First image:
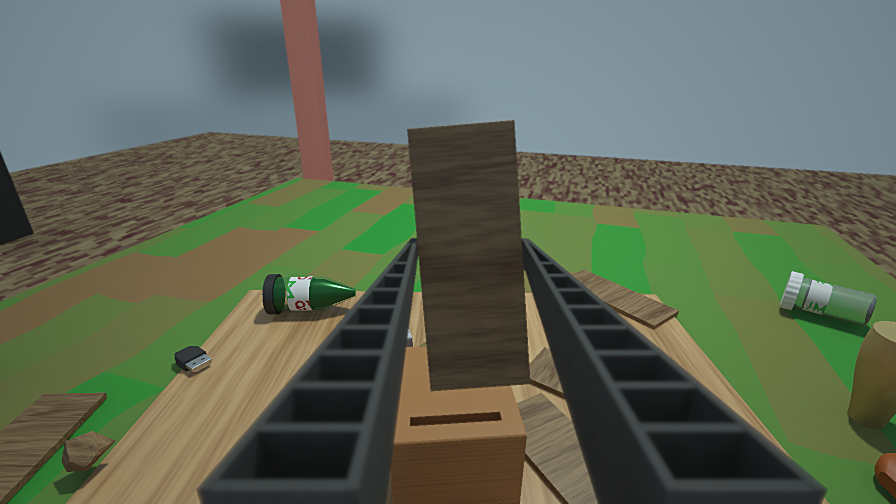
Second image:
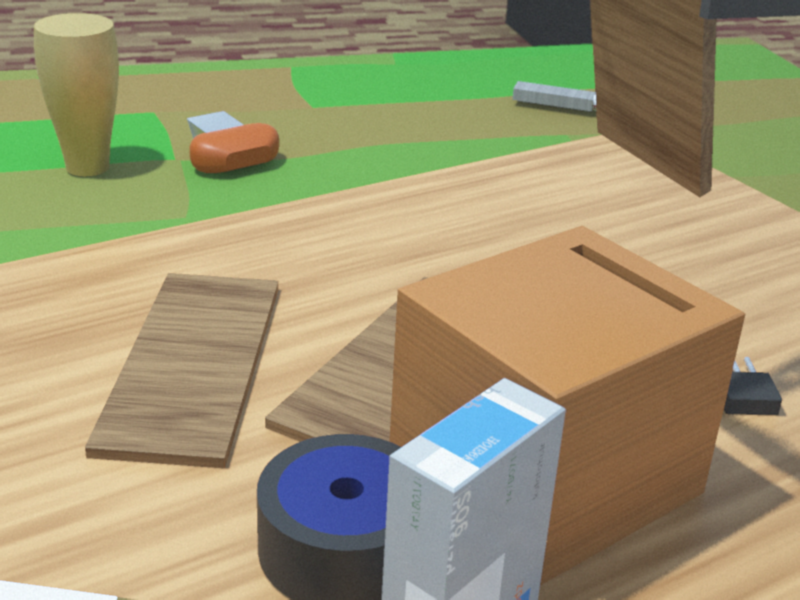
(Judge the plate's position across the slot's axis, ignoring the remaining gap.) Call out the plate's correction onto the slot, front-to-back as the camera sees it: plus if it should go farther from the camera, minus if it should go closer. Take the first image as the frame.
+9.9 mm
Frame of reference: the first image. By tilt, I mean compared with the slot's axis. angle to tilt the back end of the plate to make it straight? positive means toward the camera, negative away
+17°
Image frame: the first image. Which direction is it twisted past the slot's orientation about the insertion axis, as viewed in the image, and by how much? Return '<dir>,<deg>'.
clockwise,5
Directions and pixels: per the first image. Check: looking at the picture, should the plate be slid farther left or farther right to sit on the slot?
Farther left
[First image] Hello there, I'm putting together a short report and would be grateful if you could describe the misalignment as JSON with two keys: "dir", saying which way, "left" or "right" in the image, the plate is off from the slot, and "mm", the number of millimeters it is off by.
{"dir": "right", "mm": 9.6}
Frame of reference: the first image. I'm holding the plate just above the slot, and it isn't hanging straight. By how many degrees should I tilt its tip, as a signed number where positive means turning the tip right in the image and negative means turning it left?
-6°
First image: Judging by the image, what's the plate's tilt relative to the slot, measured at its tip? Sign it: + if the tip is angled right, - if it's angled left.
6°
